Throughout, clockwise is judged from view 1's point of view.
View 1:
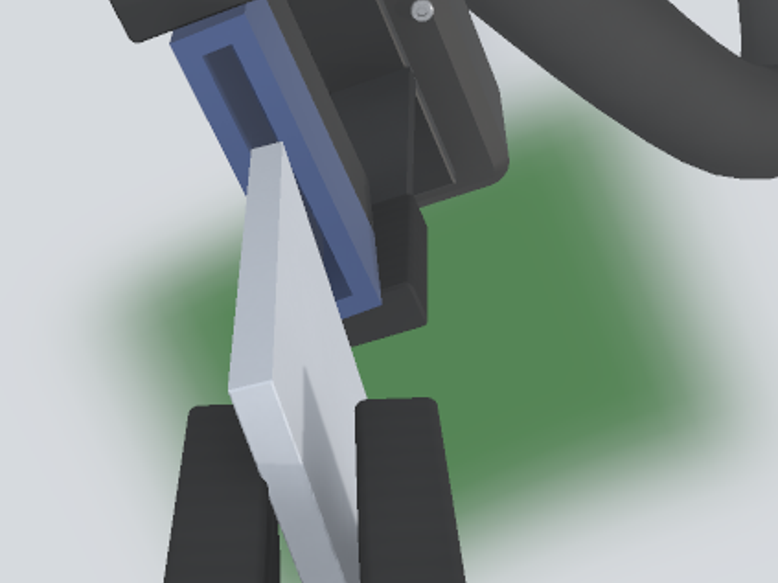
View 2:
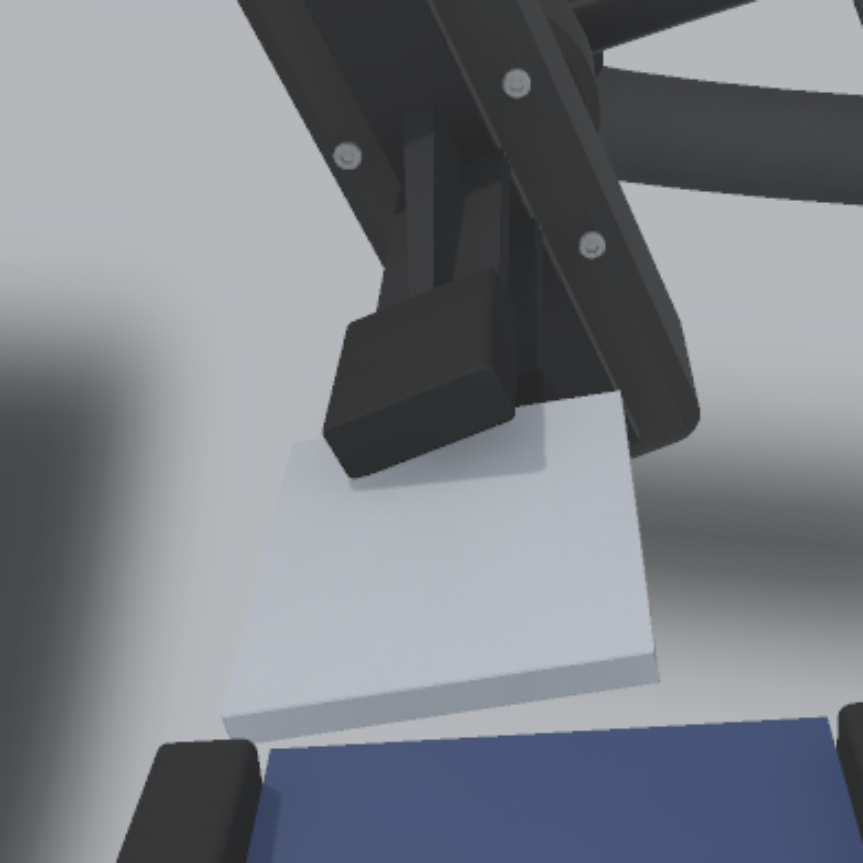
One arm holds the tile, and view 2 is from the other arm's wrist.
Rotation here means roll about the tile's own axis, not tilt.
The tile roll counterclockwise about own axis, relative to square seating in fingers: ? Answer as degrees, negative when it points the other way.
+14
